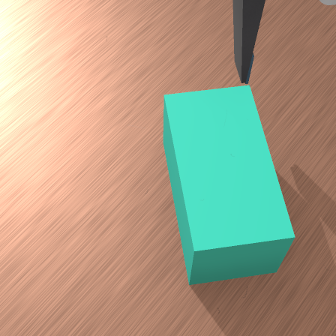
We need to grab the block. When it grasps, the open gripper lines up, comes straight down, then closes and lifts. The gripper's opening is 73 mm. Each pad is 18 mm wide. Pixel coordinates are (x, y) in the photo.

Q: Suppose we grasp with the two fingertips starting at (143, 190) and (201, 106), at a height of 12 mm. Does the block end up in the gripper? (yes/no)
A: no
